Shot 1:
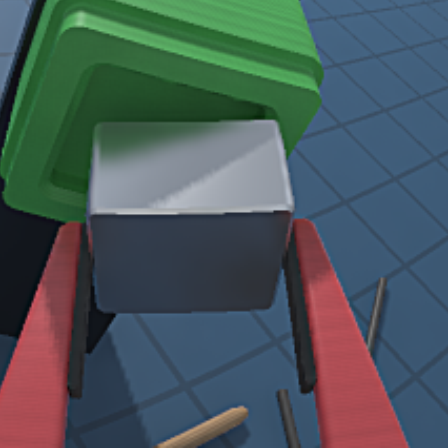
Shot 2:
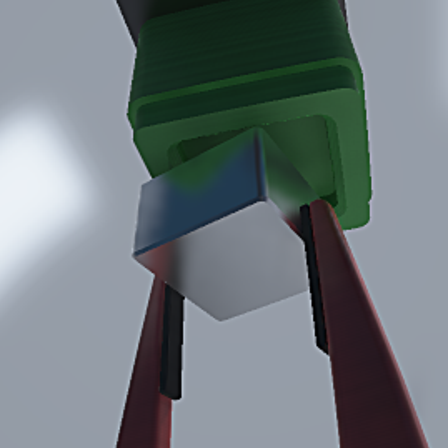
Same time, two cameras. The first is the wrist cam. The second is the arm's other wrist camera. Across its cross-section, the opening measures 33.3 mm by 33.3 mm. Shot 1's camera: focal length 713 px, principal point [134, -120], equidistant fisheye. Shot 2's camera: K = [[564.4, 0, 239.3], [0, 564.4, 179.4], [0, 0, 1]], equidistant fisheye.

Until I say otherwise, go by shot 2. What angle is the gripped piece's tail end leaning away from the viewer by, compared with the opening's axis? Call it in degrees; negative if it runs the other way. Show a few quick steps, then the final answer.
If it were straight, the gripped piece would be seen about 50° from end-on
It's seen about 47° from end-on
Its tail end leans 50 - 47 = 3° toward the viewer, so its leading end points away from the viewer
So: -3
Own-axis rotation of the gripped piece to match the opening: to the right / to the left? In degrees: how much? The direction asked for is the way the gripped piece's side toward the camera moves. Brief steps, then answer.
Across its leading end, its midline runs from [182, 222] to [295, 170]
Matched to the opening, that would run from [172, 208] to [303, 186]
So it's rolled about 20° to the left
So: Right, 20°
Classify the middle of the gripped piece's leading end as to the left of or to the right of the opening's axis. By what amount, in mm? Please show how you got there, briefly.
Leading end at [236, 197], opening at [263, 183]
Gap along the axis ≈ 3.2 mm
Pushed straight in, it lands at [235, 186]
Its miss has a component of 27.7 px to the left
Scale that way ≈ 4.28 px/mm
Offset = 27.7 / 4.28 = 6.5 mm
So: Left, 6.5 mm
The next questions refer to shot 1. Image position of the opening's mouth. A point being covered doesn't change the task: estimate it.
[154, 157]
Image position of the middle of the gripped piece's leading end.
[185, 179]
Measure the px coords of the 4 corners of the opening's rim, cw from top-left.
[95, 68], [272, 115], [202, 228], [45, 191]
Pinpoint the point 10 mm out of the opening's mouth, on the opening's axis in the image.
[154, 196]
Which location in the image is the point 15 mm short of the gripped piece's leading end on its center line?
[187, 243]
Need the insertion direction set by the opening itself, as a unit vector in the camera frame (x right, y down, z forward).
[0.01, -0.38, 0.93]
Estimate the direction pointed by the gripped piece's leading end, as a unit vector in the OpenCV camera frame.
[0.03, -0.43, 0.90]
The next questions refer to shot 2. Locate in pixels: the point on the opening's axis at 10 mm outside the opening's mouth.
[266, 217]
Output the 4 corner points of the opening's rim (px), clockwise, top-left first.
[173, 148], [326, 119], [339, 213], [212, 235]
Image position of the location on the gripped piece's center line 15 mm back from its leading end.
[238, 249]
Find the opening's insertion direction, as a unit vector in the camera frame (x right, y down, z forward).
[-0.05, -0.75, 0.66]
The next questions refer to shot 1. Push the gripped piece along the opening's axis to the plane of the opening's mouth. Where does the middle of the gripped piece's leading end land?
[184, 167]
